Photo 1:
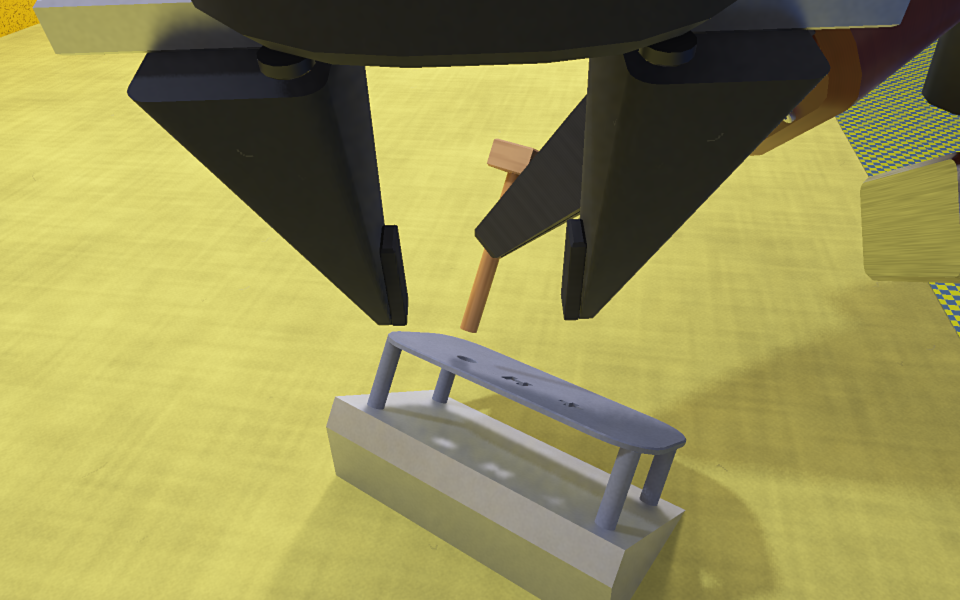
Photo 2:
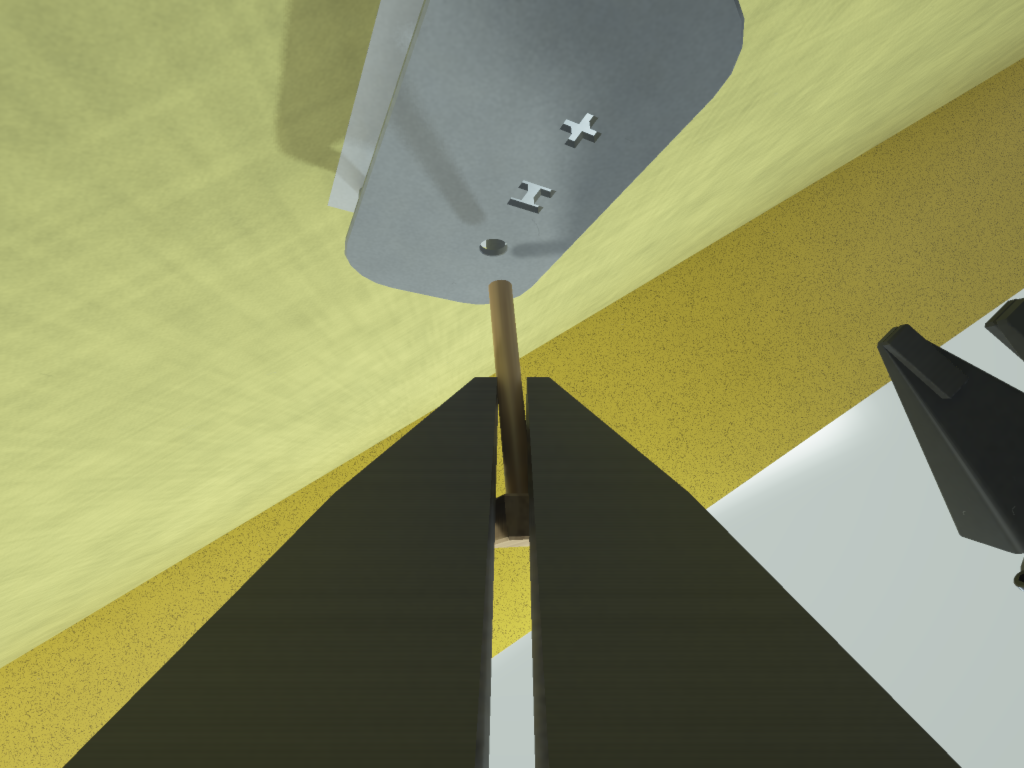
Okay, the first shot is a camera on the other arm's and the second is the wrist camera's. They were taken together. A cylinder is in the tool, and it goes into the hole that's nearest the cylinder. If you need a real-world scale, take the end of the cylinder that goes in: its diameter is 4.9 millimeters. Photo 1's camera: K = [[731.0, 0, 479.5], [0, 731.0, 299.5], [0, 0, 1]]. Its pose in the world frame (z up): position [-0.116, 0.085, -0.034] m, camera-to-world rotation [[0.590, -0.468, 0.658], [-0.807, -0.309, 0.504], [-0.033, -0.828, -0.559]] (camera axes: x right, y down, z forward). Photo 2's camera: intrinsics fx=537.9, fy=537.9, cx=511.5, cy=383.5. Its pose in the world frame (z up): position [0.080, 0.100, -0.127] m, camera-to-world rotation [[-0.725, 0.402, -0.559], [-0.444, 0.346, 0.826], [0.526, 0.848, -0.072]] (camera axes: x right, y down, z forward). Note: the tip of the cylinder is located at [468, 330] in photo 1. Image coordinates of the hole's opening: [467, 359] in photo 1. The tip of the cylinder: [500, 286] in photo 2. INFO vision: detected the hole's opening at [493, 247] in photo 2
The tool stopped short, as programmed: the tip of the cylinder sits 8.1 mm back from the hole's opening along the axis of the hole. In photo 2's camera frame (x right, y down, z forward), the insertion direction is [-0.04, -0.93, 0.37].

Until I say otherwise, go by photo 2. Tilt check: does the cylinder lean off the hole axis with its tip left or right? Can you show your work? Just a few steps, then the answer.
Tip at [500, 286]
50 mm back along its center line: [523, 533]
If it were straight, that would be at [508, 534]
The difference has a component of 15.0 px right
At about 5.75 px/mm, that's 15.0 / 5.75 = 2.6 mm
Its tail end leans asin(2.6 / 50) = 3° that way, so its tip points left
Final answer: Left
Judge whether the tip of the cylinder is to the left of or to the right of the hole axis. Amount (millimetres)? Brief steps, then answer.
Tip at [500, 286], hole at [493, 247]
Gap along the axis ≈ 8.1 mm
Pushed straight in, it lands at [499, 253]
Its miss has a component of 5.3 px right
Scale that way ≈ 4.73 px/mm
Offset = 5.3 / 4.73 = 1.1 mm
Final answer: 1.1 mm right
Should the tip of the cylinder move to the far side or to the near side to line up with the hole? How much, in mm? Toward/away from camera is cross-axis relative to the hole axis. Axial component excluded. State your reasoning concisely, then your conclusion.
Photo 2: tip at [500, 286], hole at [493, 247]
Photo 1: tip at [468, 330], hole at [467, 359]
Let g be the gap along the axis, d the offset away from photo 2's camera, and s the offset to the right in photo 2
s ≈ 1.1 mm
In photo 2 it looks 7.8 mm out along the axis: 0.81 g + 0.59 d = 7.8
In photo 1 it looks -2.2 mm across the axis (right is positive): -1.0 d - 0.07 s = -2.2
Solving: g = 8.1 mm, d = 2.1 mm
Final answer: 2.1 mm to the near side
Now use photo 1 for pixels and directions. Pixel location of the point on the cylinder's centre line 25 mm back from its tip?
[495, 243]
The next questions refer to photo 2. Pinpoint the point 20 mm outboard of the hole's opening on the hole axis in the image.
[496, 333]
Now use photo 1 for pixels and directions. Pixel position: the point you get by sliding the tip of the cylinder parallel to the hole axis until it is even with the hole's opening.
[459, 357]
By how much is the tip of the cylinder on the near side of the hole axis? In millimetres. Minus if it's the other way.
+1.0
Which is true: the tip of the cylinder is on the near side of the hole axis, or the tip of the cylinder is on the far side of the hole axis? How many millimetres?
1.0 mm to the near side
